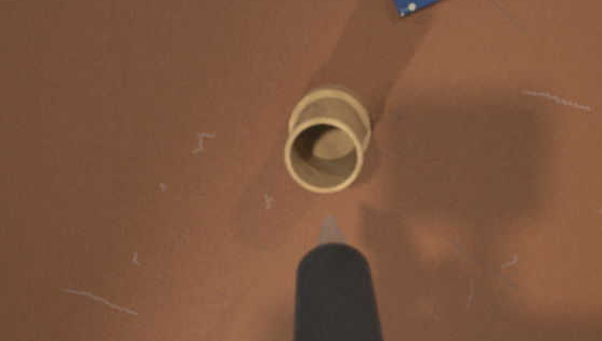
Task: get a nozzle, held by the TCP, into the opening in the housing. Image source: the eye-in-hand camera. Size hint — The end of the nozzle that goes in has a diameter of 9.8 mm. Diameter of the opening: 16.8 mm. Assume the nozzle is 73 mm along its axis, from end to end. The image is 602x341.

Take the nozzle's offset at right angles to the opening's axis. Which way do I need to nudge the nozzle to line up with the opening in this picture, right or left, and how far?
Left, 4 mm
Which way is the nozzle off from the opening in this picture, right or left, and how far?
Right, 4 mm
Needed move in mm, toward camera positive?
10 mm
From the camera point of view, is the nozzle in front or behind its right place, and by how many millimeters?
Behind, 10 mm
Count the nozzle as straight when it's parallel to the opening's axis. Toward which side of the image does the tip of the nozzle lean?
Left
